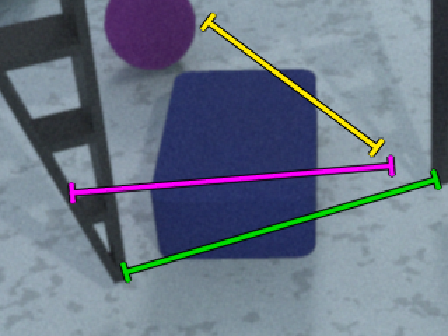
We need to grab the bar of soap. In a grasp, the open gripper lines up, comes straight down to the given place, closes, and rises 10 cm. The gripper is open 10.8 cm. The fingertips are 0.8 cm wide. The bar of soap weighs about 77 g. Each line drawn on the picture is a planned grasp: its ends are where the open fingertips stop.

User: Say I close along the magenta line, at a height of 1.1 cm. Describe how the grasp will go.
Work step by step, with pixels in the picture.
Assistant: Open fingertips: (72, 193) and (391, 165)
Way in: clear.
The fingers overlap it by 1.3 cm from their tips.
Width at the pads: 5.2 cm
Once gripped, the pads press on it about 5° from head-on.
Weight: about 77 g
Center of mass: (241, 158), 1.1 cm horizontally from the middle of where it's gripped
The pads can hold that.
Answer: It's held firmly, and lifts cleanly.
